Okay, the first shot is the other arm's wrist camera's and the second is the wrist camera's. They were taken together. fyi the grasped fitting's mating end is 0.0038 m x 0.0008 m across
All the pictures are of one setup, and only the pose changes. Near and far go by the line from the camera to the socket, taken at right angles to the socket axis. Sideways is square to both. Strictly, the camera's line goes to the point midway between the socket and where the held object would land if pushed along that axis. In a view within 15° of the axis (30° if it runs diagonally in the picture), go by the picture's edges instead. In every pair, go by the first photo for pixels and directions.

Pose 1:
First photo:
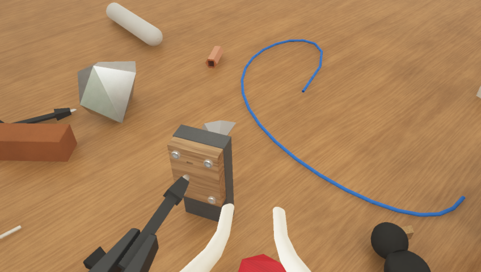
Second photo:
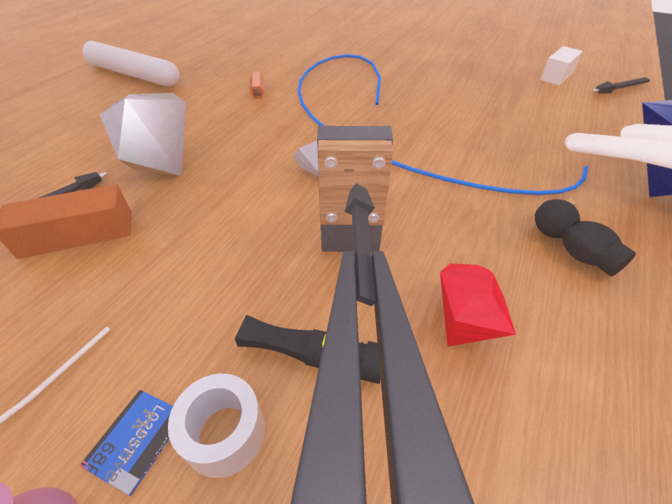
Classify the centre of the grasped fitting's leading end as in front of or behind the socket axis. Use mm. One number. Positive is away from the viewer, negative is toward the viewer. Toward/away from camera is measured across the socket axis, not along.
-1.6
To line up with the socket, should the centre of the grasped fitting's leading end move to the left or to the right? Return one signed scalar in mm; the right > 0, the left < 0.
-3.0
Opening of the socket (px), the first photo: (189, 162)
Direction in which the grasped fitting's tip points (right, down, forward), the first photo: [0.35, -0.58, 0.74]

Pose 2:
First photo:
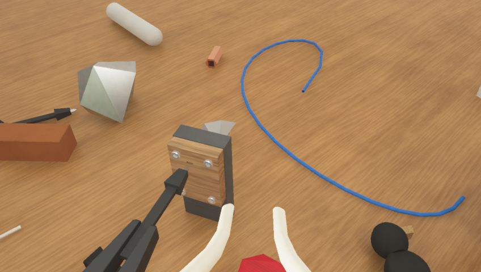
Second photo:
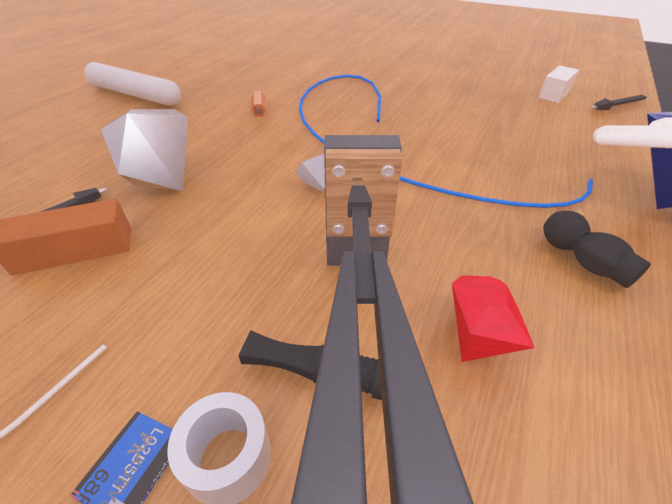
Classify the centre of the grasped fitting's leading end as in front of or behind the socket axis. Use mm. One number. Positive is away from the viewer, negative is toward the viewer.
0.0
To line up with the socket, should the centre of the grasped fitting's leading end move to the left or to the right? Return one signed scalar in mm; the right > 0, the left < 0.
0.0
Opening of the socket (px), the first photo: (189, 162)
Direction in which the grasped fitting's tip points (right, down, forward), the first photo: [0.36, -0.62, 0.70]

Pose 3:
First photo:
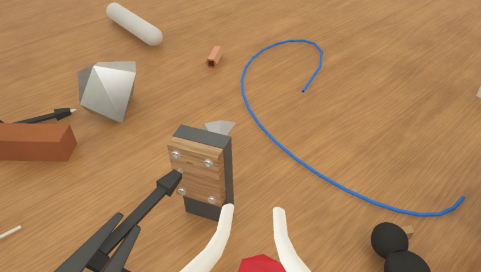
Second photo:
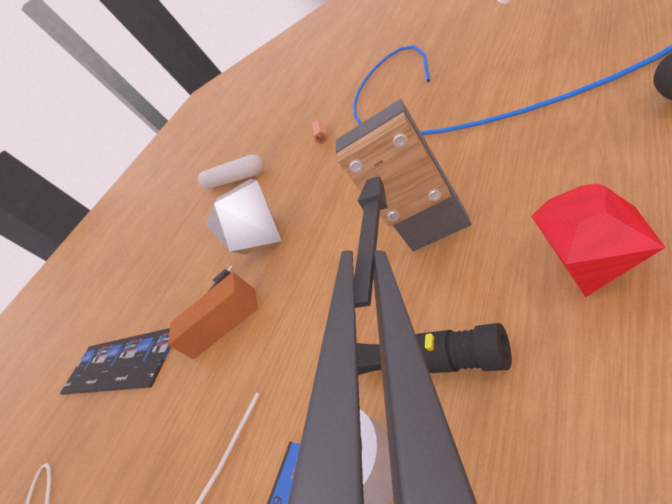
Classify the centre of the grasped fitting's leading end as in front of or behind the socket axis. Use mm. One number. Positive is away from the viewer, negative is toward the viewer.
2.5
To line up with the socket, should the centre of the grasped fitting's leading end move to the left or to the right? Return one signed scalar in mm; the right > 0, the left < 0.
1.2
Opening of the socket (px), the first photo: (189, 162)
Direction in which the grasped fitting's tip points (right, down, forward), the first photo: [0.52, -0.58, 0.63]
